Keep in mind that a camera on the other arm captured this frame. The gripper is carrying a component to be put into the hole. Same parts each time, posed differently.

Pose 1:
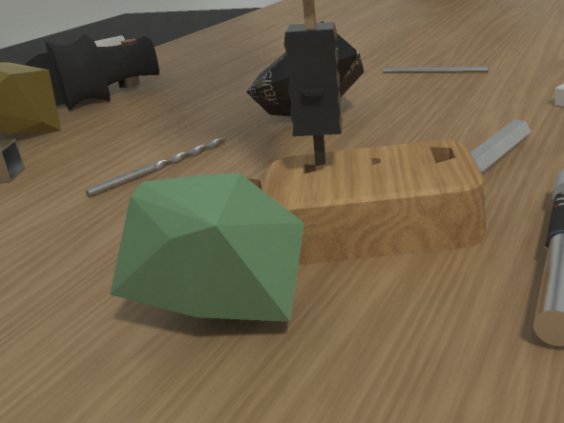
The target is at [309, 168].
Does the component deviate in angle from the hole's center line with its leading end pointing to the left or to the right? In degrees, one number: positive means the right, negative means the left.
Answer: -3

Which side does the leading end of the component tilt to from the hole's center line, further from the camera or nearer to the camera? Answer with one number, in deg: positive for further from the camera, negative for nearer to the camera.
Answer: -2

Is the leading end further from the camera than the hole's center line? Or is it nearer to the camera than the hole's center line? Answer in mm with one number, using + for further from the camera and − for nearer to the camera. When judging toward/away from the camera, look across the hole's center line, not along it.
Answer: -1.8
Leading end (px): [320, 162]
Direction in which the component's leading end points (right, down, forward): [0.06, 0.95, 0.32]
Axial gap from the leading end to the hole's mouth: 2.2 mm

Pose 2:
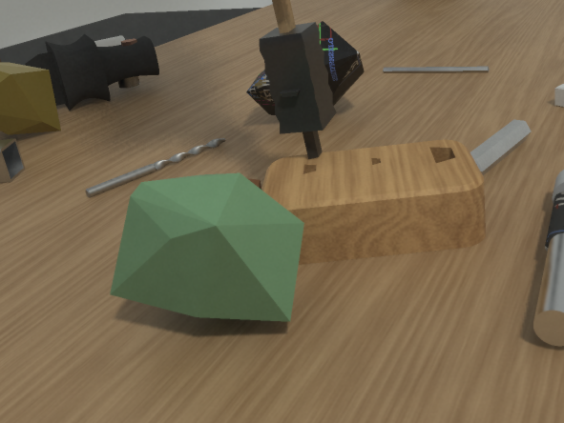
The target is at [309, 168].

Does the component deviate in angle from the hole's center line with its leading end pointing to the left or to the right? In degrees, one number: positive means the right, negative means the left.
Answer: 5

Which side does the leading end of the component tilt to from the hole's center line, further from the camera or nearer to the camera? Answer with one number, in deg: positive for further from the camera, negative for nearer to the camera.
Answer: 0

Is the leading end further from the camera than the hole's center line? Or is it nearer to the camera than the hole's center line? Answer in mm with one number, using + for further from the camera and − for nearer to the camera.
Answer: 9.4
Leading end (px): [316, 155]
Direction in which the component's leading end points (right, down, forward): [0.19, 0.92, 0.35]
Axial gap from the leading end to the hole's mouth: 0.3 mm

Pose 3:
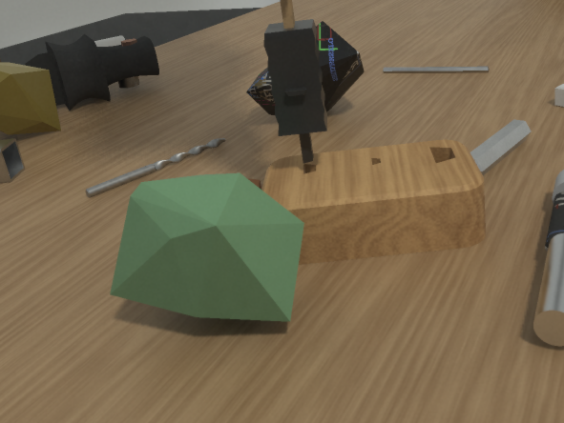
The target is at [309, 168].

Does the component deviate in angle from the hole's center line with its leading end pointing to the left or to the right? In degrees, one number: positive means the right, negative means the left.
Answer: 0

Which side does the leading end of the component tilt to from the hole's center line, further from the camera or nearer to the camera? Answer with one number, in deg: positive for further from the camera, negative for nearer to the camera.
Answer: 0

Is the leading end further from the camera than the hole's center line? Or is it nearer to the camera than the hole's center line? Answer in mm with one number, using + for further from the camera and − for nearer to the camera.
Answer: 0.0
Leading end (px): [308, 159]
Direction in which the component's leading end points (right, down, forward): [0.11, 0.93, 0.35]
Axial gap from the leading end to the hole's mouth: 3.1 mm

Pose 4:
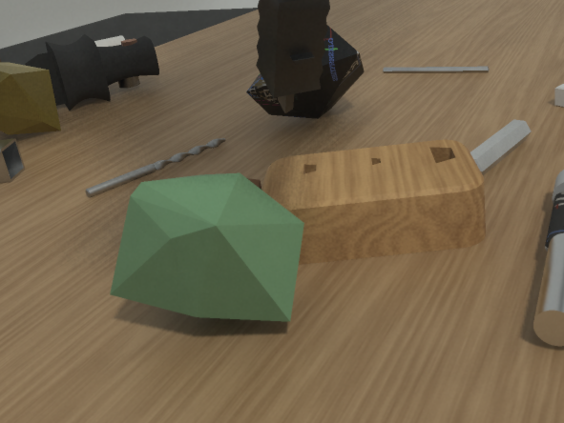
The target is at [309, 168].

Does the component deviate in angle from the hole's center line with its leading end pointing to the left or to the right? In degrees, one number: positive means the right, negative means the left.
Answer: -10

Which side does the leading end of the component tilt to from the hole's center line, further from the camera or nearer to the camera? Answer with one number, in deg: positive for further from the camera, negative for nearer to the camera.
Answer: 25

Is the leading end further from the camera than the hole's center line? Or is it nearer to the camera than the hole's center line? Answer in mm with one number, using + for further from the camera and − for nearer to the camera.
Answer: 2.4
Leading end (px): [285, 105]
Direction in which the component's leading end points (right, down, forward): [-0.11, 0.71, 0.70]
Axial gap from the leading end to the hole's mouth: 20.3 mm

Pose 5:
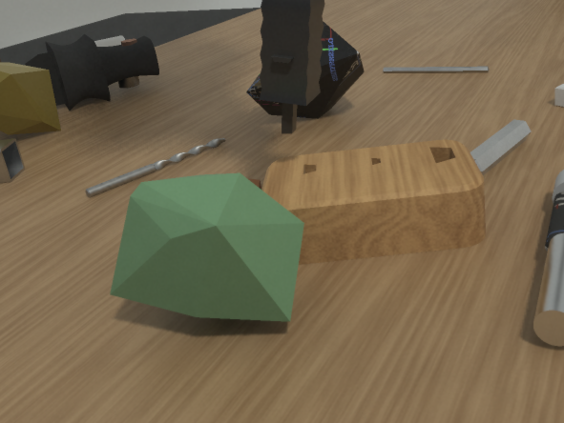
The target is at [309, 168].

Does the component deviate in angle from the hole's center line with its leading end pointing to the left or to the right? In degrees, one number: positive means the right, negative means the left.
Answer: -10

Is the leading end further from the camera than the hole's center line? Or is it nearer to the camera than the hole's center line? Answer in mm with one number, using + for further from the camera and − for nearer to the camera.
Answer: 1.9
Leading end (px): [289, 131]
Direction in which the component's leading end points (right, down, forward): [-0.06, 0.94, 0.35]
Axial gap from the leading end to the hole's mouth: 12.4 mm

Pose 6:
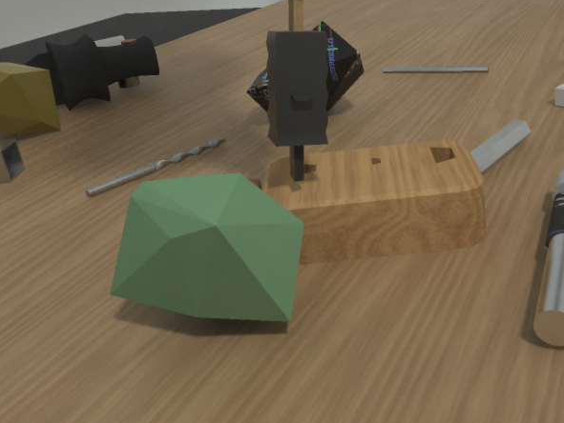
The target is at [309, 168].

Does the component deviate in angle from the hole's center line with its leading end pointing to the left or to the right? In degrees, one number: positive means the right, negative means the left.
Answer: -8

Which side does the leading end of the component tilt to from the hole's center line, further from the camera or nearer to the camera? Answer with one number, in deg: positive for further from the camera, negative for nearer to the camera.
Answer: -9

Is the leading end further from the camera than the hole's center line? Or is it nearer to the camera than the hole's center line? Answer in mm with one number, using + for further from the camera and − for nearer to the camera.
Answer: -15.7
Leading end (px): [297, 178]
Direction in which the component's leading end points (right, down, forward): [0.00, 0.98, 0.19]
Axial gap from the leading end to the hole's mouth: 3.9 mm

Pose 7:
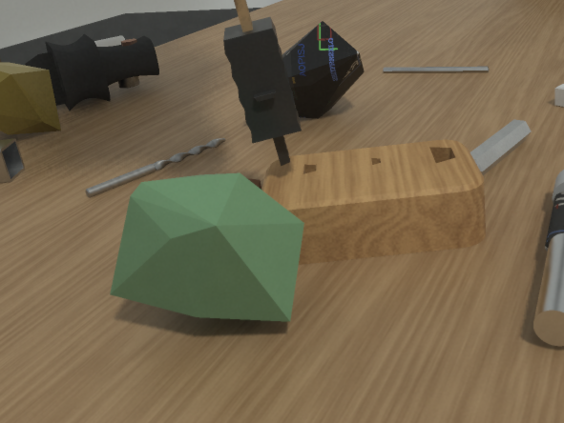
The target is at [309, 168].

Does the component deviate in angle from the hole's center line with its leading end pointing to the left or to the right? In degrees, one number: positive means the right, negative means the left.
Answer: 6

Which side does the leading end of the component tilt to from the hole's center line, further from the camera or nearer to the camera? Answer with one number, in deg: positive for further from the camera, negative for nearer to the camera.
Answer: 3

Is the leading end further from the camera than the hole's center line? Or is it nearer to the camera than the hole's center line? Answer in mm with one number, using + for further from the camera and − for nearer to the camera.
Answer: -4.4
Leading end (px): [285, 160]
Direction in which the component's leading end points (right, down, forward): [0.21, 0.88, 0.41]
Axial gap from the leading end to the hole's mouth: 5.5 mm

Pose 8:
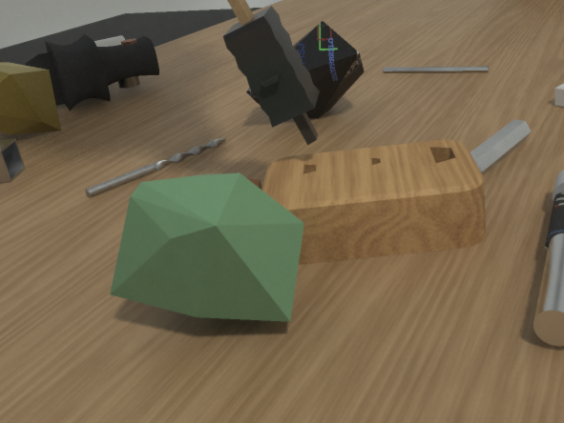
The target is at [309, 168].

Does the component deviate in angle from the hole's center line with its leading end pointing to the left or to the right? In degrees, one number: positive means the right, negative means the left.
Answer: 20

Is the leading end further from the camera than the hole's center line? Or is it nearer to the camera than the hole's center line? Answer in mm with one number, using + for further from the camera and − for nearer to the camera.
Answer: 3.8
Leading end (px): [313, 139]
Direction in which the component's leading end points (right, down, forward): [0.45, 0.83, 0.33]
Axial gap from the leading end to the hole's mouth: 7.9 mm
